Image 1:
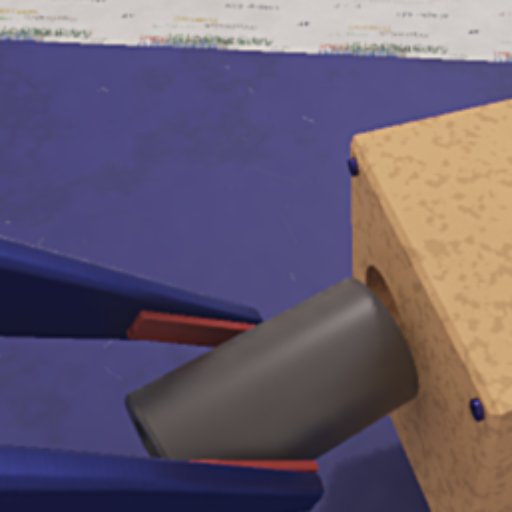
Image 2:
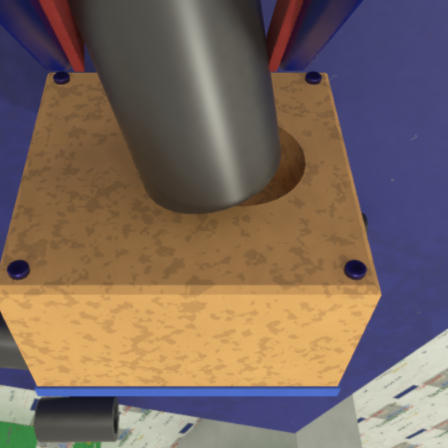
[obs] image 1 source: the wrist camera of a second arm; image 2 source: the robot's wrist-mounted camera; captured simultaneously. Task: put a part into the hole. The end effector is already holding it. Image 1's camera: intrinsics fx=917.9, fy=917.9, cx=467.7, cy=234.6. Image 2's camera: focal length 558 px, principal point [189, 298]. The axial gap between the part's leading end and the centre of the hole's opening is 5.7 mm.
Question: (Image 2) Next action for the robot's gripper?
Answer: Swing the part's rear end 14 degrees right, pivoting on its leading end. Move the part 7.1 mm right and 8.9 mm away from the camera. Then guide it straight in.
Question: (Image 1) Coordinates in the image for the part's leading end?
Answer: [378, 339]
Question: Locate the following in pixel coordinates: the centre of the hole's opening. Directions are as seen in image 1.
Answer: [387, 328]
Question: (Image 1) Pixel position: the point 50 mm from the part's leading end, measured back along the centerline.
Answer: [201, 440]
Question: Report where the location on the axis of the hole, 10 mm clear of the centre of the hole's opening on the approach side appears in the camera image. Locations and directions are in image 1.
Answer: [352, 339]
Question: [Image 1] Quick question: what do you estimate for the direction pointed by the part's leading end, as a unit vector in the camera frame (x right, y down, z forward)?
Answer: [0.79, -0.43, 0.44]
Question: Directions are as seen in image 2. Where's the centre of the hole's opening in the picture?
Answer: [238, 157]
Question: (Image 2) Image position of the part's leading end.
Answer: [210, 162]
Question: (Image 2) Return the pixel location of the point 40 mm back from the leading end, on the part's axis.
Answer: [167, 6]
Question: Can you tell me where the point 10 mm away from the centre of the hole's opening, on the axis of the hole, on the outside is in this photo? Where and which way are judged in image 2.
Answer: [240, 127]
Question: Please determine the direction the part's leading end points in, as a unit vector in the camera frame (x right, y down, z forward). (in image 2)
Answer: [0.24, 0.58, 0.78]
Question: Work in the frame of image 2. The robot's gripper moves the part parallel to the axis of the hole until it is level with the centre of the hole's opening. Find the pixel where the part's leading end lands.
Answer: [209, 179]
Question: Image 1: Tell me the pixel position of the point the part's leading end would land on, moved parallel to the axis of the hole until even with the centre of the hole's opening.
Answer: [399, 332]
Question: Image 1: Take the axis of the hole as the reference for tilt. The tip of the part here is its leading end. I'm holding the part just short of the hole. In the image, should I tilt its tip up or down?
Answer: Down
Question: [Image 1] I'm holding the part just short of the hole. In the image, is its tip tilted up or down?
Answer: Up
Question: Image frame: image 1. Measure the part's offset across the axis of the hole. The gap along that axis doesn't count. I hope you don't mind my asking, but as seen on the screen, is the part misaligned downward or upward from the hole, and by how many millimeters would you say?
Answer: Downward, 1.9 mm
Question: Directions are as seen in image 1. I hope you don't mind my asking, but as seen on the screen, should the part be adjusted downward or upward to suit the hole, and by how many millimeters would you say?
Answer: Upward, 1.9 mm
